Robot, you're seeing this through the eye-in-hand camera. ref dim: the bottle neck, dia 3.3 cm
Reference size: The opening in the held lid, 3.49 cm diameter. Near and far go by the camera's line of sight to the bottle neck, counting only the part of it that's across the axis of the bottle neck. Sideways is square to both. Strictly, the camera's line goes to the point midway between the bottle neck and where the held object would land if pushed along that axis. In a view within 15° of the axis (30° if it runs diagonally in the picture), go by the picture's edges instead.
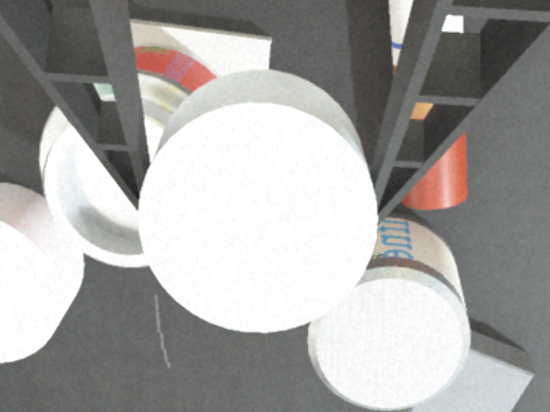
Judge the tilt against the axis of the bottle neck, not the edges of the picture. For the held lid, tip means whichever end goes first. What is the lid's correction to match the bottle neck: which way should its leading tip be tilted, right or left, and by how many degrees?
Right, 4 degrees
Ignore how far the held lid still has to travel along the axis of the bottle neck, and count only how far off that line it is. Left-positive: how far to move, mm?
22.9 mm
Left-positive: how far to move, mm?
22.9 mm
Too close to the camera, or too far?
Too close.
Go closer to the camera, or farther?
Farther.
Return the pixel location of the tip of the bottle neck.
(122, 193)
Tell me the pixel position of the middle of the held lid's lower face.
(260, 179)
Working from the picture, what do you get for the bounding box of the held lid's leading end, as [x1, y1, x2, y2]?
[155, 69, 365, 277]
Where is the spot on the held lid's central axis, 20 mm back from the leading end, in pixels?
(258, 217)
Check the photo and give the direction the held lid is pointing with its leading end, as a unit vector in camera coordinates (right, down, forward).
[0.00, -0.55, 0.83]
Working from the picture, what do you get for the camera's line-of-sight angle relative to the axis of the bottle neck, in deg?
23 degrees
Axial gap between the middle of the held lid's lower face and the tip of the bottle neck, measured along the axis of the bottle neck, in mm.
10.5 mm
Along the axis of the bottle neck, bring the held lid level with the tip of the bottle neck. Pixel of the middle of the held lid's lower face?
(264, 162)
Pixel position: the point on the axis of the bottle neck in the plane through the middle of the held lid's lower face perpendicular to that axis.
(110, 210)
